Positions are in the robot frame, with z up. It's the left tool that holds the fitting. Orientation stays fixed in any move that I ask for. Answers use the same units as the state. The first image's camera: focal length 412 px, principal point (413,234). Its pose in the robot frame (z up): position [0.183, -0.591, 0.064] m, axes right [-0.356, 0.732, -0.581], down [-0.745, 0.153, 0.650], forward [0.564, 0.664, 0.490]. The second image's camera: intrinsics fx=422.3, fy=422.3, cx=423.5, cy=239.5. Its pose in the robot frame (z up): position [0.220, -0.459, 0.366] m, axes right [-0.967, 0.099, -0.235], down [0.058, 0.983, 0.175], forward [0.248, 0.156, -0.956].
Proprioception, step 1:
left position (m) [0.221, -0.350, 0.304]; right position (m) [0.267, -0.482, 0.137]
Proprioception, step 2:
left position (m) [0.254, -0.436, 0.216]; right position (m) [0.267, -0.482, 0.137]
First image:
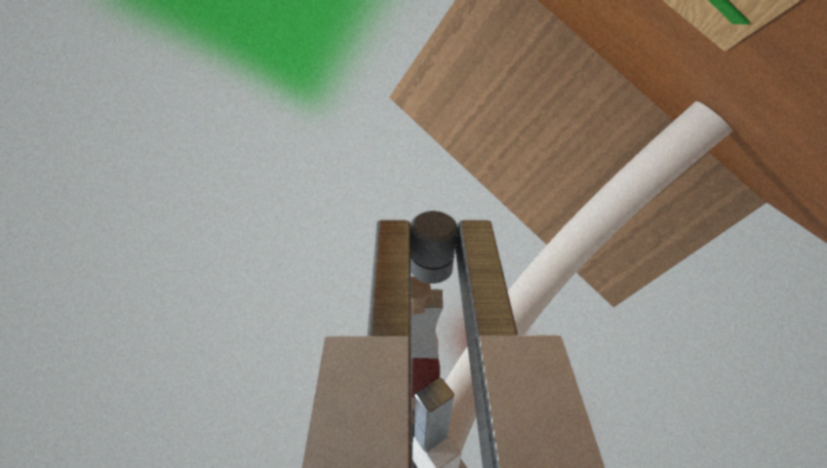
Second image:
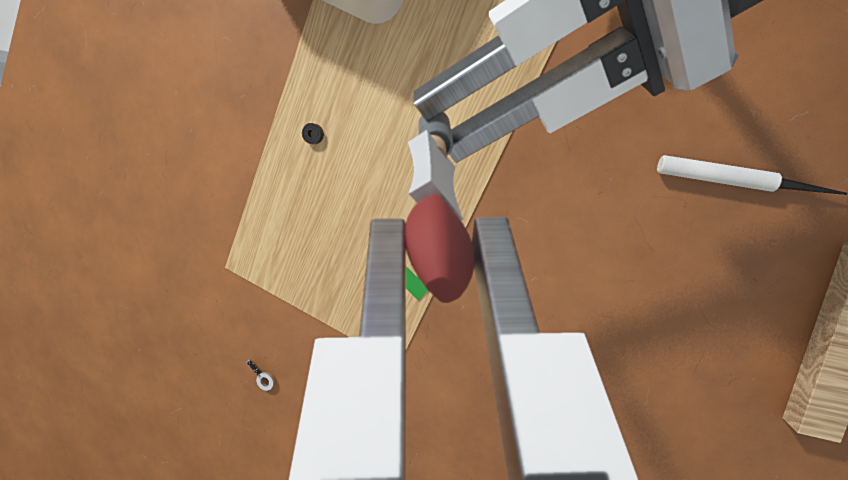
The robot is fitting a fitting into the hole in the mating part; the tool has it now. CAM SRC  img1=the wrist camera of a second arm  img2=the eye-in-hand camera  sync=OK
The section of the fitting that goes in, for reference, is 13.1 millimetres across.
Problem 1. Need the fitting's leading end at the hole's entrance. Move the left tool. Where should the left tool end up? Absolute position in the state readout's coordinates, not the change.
[0.254, -0.437, 0.203]
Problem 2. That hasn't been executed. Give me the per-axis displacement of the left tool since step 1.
[0.033, -0.086, -0.088]
